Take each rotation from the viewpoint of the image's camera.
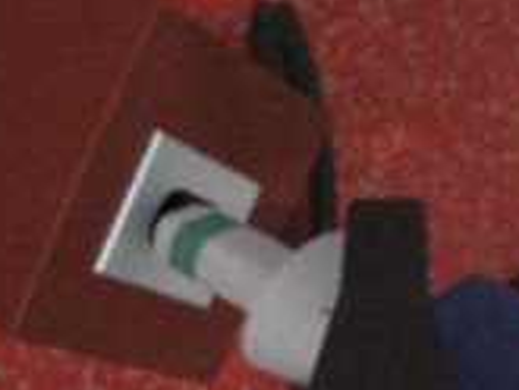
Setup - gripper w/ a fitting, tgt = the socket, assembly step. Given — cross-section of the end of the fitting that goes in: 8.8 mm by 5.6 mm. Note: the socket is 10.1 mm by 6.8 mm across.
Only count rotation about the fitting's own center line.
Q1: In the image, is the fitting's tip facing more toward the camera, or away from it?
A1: away

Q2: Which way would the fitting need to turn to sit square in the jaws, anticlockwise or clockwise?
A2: anticlockwise

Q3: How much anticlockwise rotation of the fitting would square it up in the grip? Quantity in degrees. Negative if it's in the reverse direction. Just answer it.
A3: +11.7
